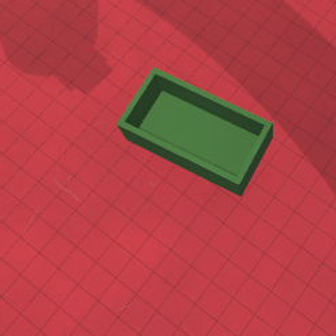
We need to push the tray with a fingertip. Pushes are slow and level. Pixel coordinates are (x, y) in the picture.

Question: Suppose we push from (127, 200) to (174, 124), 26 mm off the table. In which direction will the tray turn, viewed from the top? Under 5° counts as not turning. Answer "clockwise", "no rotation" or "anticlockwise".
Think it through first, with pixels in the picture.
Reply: In the picture, it goes mostly up.
The center of mass is at (197, 133). Projected to the push's height, it's at (195, 126).
The push's line passes left of the center of mass.
Pushing up, left of the center of mass, turns it clockwise.
Answer: clockwise
